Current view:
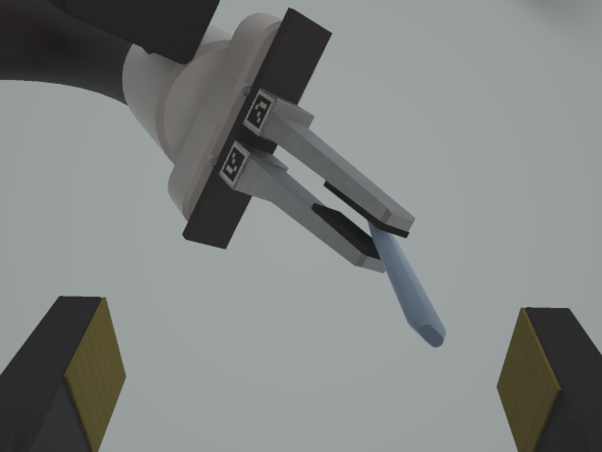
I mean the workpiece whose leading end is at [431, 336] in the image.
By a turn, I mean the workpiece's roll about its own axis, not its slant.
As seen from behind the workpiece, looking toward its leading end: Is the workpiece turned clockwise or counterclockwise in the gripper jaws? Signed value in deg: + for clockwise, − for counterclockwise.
-20
